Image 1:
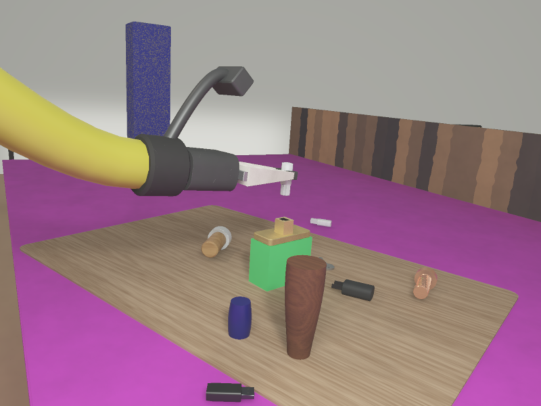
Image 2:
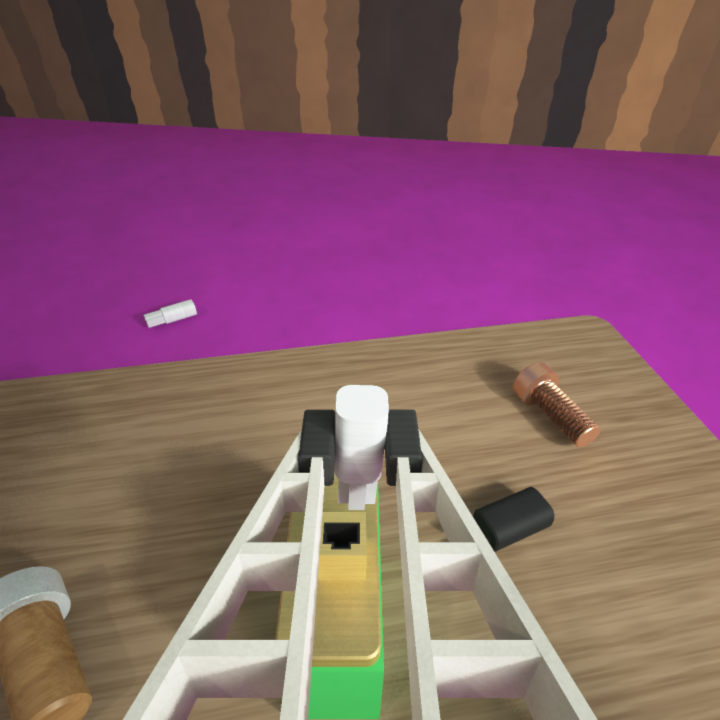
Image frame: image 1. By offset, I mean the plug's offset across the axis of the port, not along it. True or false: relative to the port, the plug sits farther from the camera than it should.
False
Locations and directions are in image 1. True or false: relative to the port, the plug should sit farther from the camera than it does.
True
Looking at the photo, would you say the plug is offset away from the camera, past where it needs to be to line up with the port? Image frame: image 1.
No
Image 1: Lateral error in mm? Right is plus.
-2.0 mm
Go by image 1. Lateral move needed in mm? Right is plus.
2.0 mm
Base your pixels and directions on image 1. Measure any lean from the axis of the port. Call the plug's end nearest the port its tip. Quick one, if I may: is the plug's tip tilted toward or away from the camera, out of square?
Away
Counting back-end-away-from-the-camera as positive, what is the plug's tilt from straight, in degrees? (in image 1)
-2 degrees
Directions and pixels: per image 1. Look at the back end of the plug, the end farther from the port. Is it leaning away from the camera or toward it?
Toward it
